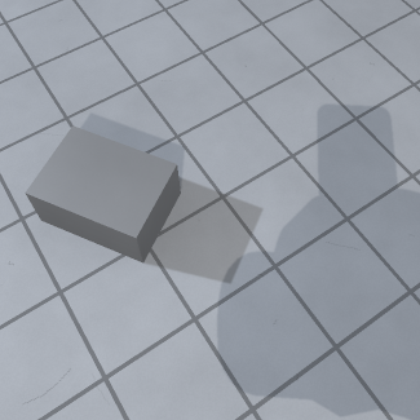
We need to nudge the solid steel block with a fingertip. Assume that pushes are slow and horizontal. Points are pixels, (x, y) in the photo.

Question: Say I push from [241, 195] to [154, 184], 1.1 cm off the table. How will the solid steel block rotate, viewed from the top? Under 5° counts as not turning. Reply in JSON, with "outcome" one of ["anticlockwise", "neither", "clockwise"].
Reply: {"outcome": "anticlockwise"}
